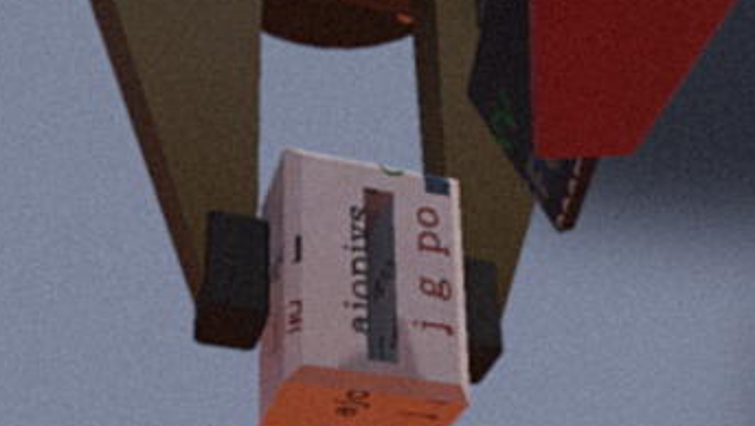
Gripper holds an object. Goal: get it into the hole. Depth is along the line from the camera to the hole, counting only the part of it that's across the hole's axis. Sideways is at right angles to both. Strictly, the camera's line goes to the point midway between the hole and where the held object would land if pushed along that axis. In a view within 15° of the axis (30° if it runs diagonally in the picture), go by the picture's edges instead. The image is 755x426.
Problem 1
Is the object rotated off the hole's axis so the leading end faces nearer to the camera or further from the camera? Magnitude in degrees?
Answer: nearer, 6°

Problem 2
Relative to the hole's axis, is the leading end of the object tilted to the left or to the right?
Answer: right

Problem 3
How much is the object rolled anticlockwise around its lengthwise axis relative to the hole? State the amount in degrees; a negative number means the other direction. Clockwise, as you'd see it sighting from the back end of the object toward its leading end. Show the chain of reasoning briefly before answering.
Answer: Across its leading end, its midline runs from [509, 162] to [525, 159]
Matched to the hole, that would run from [508, 160] to [526, 161]
So it's rolled about 20° anticlockwise
Final answer: 20

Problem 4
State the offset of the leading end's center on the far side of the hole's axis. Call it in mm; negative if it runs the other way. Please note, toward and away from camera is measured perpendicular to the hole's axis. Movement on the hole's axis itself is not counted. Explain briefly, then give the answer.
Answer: Leading end at [517, 161], hole at [380, 273]
Gap along the axis ≈ 25.2 mm
Pushed straight in, it lands at [440, 272]
Its miss has a component of 34.7 px further from the camera
Scale that way ≈ 6.02 px/mm
Offset = 34.7 / 6.02 = 5.8 mm
Final answer: 5.8
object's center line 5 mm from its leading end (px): [527, 126]
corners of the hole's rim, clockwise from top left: [363, 186], [393, 192], [399, 364], [367, 359]
